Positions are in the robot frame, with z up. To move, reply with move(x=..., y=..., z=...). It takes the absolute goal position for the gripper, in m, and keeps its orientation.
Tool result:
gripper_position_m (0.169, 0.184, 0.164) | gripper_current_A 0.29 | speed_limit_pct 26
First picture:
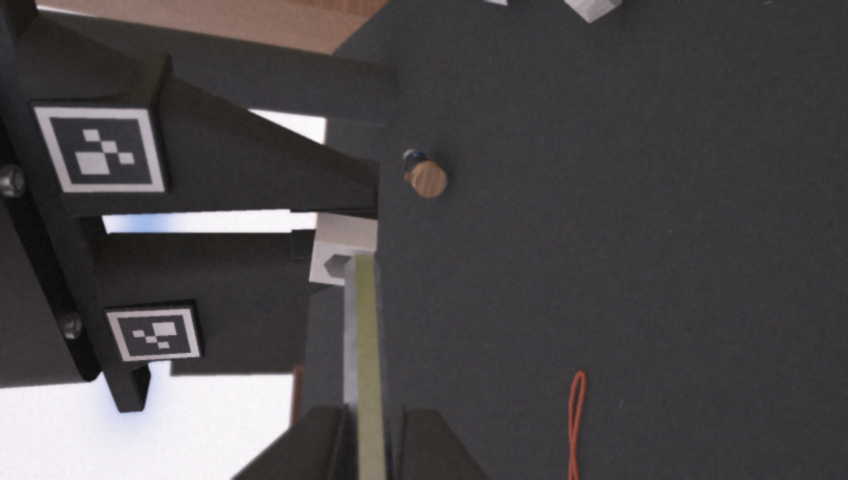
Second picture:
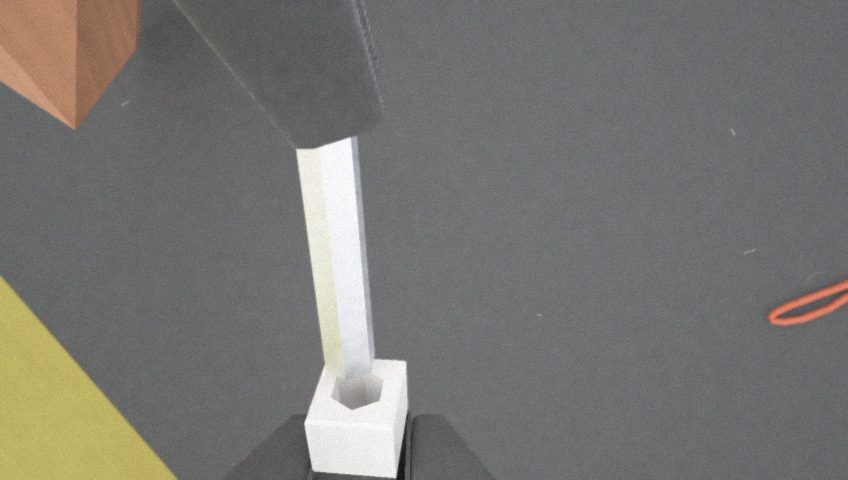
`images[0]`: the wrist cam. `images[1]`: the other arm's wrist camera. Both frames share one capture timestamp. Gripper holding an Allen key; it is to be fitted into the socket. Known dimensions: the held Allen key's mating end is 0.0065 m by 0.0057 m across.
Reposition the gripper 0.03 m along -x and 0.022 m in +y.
move(x=0.139, y=0.206, z=0.164)
